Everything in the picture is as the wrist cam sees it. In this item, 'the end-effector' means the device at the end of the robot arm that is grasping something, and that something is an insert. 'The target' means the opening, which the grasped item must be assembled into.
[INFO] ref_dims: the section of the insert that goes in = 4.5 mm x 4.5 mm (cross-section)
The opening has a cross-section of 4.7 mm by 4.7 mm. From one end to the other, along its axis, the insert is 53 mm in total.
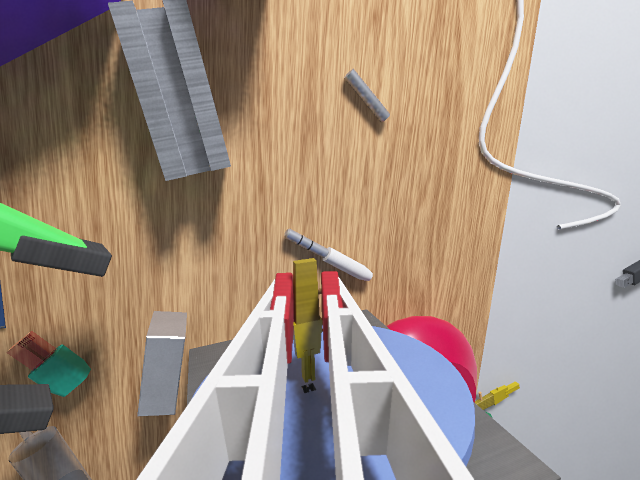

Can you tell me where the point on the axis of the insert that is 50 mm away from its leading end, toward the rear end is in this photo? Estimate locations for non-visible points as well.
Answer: [305, 268]
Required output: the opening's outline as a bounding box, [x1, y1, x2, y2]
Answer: [302, 383, 315, 392]
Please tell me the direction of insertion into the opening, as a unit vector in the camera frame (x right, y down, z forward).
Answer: [0.08, 0.97, 0.24]
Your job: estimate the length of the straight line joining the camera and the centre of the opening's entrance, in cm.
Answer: 16.2 cm
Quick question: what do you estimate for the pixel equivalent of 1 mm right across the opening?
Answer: 2.4
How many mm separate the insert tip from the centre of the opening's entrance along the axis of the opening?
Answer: 3.0 mm
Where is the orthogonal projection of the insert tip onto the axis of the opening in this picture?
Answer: [308, 381]
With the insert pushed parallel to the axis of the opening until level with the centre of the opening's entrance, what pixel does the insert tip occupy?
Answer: [309, 384]
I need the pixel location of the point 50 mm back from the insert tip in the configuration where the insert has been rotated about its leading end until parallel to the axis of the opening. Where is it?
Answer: [297, 266]
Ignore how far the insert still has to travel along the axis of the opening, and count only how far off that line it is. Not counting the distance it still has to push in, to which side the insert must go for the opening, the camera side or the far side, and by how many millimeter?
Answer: To the camera side, 2.2 mm.
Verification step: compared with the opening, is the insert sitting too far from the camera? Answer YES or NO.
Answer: YES
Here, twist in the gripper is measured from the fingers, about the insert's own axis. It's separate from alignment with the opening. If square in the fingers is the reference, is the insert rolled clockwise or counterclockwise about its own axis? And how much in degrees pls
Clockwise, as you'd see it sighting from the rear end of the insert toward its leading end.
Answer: Hard to tell from this view: probably between 2° counterclockwise and 37° counterclockwise. I'd look again from closer, or from another side.
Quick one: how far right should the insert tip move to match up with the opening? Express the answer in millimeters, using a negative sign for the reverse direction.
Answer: -0.3
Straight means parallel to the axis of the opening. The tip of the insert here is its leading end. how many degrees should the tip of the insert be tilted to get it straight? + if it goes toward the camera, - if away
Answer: +3°
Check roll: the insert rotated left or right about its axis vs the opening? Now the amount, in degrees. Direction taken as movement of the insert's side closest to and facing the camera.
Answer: Hard to tell from this view: probably between 20° left and 15° right. A closer look or another angle would help.
